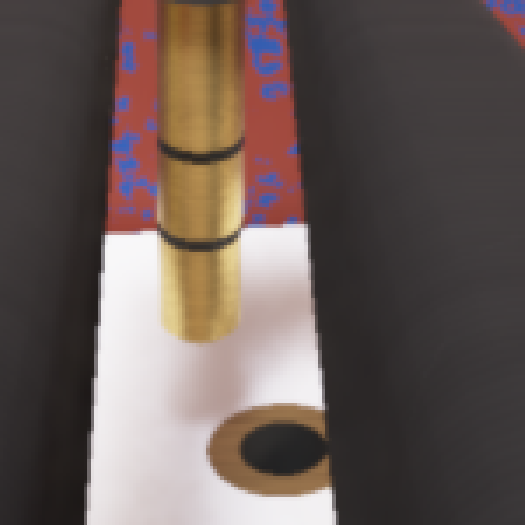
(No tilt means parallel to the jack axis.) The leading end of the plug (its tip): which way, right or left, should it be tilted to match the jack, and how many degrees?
Right, 3°
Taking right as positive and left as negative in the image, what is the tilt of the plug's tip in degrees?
-3°
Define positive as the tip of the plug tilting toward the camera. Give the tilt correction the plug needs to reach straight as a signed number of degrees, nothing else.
3
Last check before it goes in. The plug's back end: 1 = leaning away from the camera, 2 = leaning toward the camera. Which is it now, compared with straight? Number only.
2
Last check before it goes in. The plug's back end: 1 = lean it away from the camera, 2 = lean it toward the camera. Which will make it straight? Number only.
1
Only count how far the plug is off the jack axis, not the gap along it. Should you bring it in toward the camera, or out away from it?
In toward the camera
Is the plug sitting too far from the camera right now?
Yes
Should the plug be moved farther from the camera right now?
No
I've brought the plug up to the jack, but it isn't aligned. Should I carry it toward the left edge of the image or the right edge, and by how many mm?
The right edge, 6.0 mm
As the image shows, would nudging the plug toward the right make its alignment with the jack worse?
No
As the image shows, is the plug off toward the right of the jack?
No
